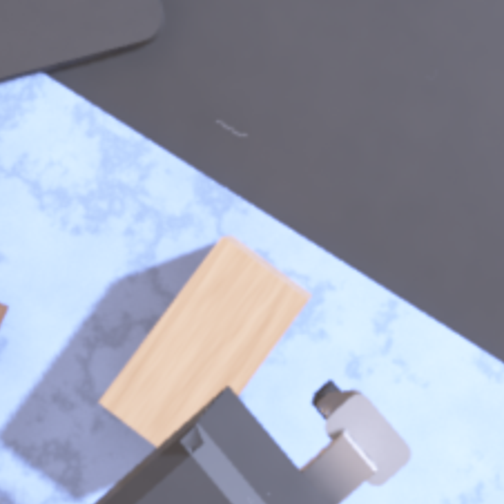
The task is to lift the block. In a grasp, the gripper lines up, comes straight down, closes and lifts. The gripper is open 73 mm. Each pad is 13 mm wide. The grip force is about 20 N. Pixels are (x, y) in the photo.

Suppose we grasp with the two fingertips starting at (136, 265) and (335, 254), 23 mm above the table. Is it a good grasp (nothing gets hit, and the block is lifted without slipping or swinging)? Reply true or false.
false
